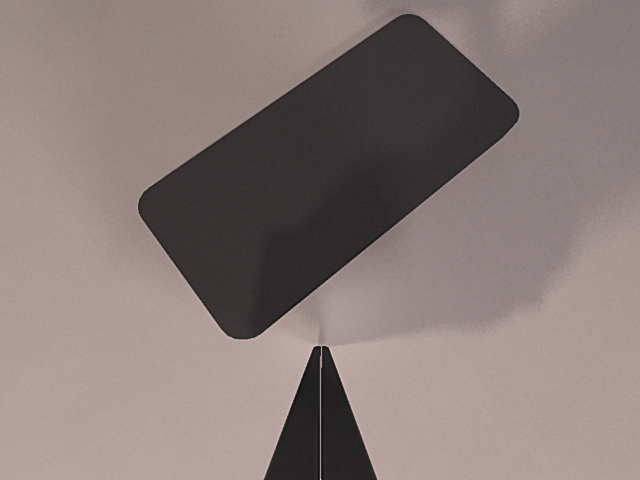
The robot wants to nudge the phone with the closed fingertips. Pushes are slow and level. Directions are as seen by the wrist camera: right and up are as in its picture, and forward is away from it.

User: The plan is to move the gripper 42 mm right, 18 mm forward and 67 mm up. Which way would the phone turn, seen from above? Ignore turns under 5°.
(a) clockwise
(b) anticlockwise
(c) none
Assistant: b
